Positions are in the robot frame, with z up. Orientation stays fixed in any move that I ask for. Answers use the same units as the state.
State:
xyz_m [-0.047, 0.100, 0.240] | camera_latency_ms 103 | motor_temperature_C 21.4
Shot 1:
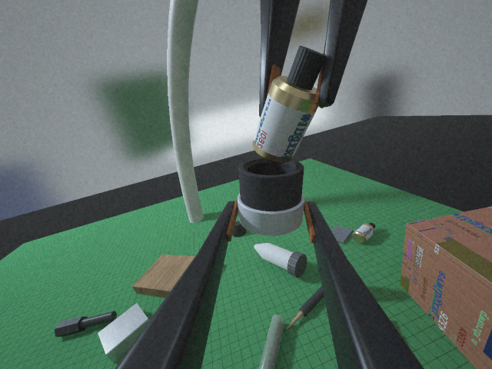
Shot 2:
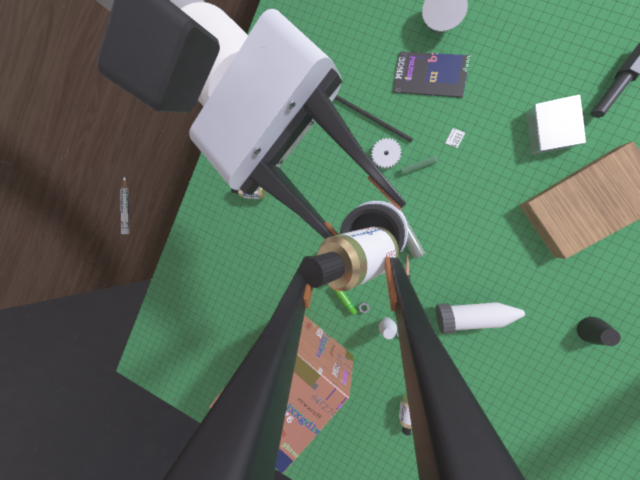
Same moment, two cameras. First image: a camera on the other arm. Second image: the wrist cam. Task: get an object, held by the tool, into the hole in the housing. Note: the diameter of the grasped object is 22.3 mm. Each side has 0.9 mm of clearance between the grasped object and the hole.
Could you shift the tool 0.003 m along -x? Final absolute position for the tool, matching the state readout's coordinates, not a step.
[-0.050, 0.100, 0.240]
